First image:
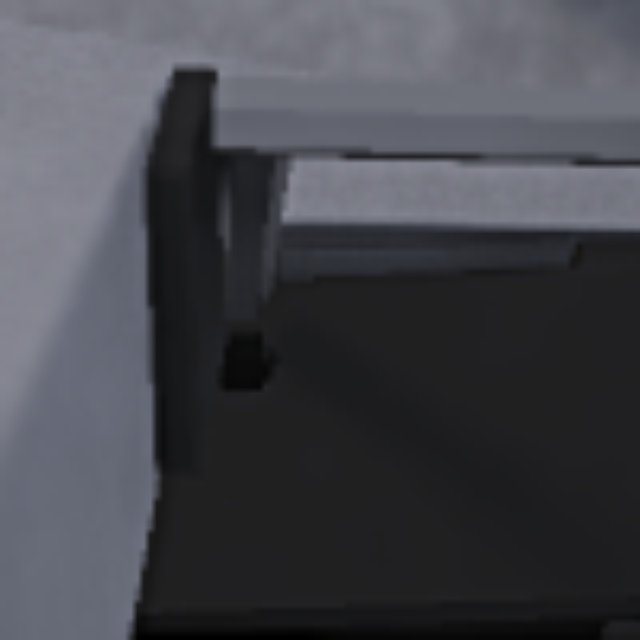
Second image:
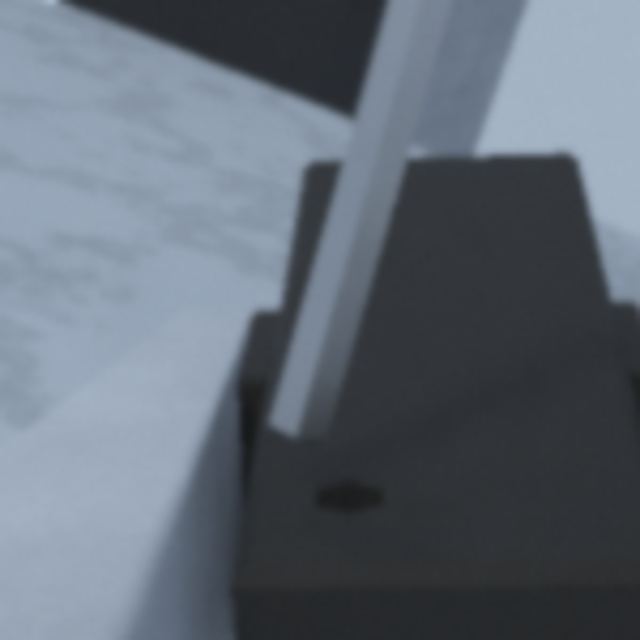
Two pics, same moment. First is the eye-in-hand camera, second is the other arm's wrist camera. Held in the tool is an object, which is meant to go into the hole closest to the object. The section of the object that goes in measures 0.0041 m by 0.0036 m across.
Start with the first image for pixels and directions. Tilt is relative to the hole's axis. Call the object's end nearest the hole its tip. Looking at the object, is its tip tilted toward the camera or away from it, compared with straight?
away
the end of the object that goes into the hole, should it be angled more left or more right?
right
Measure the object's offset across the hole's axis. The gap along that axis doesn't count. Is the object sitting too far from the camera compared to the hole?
Yes
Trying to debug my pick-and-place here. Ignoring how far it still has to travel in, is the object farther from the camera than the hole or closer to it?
Farther
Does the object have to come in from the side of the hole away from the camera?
Yes
